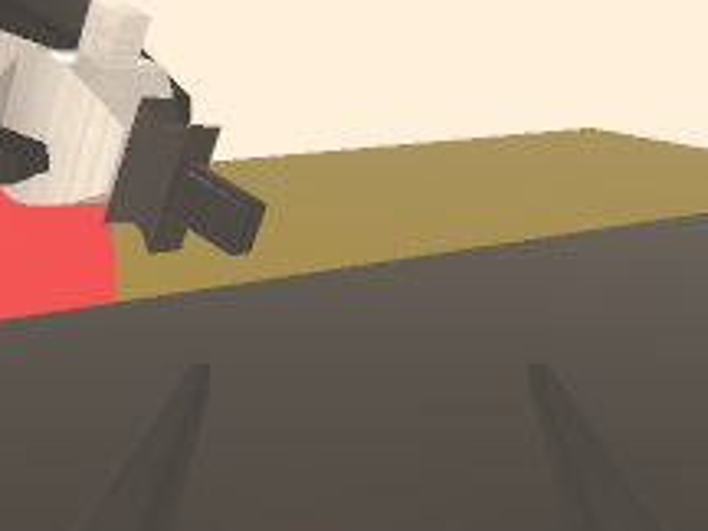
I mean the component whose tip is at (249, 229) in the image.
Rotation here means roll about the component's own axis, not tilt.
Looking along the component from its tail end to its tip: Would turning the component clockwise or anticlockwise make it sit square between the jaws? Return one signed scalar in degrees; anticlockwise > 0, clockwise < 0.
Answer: -16
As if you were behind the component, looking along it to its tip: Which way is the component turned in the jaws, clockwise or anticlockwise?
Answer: Anticlockwise
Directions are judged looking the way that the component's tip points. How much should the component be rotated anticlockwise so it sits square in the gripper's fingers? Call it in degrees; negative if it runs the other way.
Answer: -16
